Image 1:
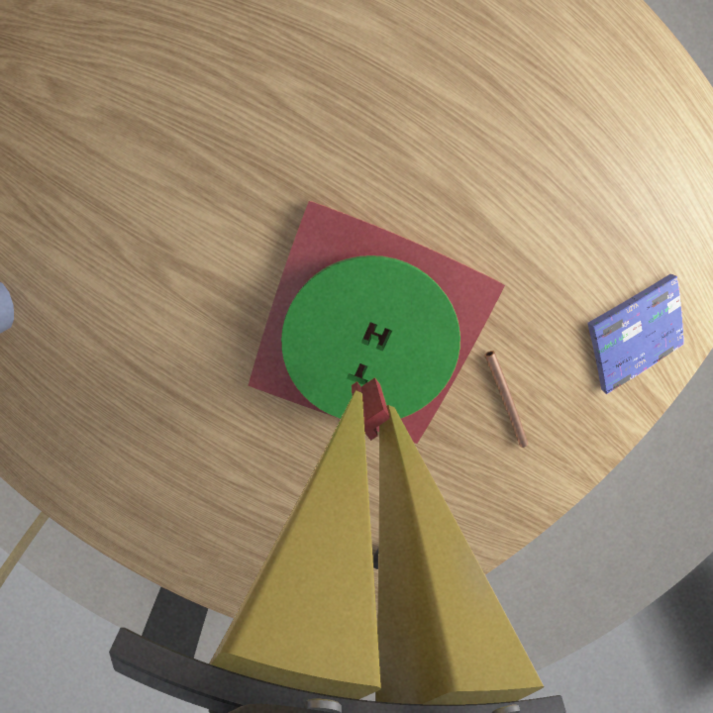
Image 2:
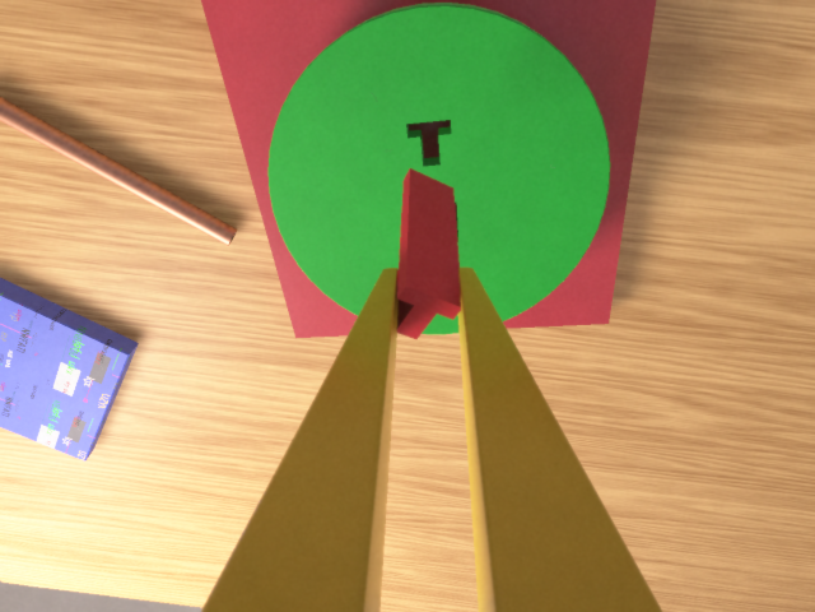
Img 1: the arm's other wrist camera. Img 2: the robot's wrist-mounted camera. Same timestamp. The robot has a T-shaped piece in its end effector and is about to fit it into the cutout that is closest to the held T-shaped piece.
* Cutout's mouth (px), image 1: [359, 373]
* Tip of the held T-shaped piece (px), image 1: [367, 387]
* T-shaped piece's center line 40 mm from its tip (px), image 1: [373, 418]
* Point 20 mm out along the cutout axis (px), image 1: [359, 390]
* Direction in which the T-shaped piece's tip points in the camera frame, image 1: [-0.04, -0.24, 0.97]
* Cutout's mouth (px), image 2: [430, 144]
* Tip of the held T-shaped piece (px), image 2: [420, 197]
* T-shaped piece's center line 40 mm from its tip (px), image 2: [419, 304]
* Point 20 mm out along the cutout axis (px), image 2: [428, 167]
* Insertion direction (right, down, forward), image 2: [0.08, -0.57, 0.82]
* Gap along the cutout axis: 25.2 mm
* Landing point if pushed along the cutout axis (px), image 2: [423, 164]
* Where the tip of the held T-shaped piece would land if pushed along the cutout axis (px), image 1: [367, 366]

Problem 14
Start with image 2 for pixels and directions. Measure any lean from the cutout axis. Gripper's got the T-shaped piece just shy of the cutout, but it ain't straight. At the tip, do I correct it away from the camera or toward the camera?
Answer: Away

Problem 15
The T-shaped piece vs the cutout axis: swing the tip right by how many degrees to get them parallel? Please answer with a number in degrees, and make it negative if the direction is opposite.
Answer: +3

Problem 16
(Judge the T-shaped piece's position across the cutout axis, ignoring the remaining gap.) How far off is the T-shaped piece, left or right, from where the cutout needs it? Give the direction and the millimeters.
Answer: 1.2 mm left

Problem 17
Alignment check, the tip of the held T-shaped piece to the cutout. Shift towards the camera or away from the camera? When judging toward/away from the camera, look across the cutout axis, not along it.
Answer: Towards

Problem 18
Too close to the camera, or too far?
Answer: Too far.

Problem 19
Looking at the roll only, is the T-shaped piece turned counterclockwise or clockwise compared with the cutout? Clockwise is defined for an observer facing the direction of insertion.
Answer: Clockwise

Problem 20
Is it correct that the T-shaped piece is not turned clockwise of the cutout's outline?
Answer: No

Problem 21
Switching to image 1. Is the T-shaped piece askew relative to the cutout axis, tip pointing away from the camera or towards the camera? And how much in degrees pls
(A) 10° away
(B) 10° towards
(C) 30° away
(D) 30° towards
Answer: A
